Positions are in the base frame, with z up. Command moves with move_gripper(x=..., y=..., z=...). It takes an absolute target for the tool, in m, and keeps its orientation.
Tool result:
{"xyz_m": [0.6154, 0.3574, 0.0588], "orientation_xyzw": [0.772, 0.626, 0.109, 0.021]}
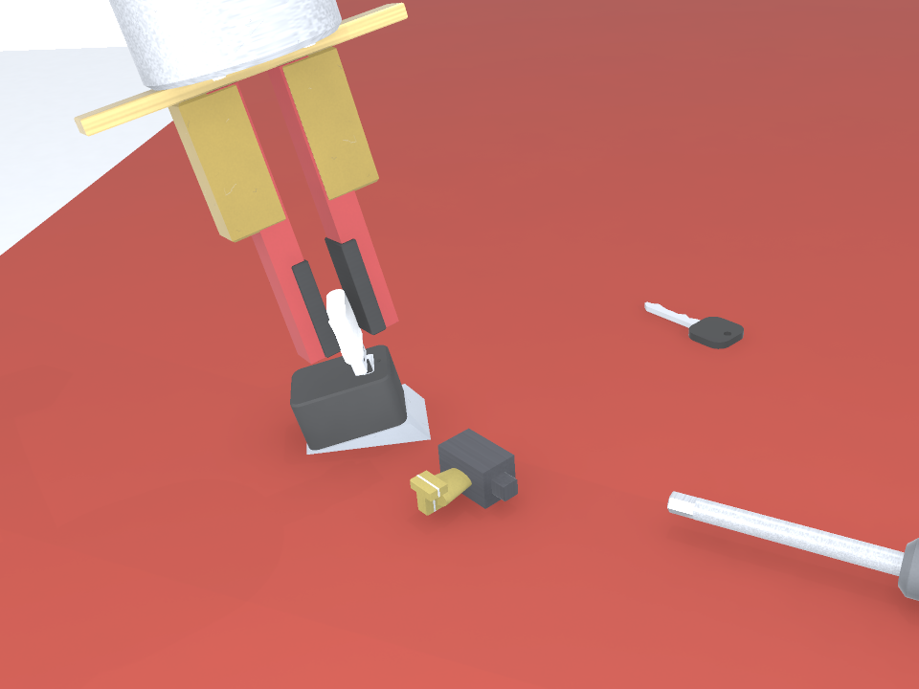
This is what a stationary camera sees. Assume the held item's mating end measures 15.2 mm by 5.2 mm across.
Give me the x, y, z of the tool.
[0.6154, 0.3574, 0.0588]
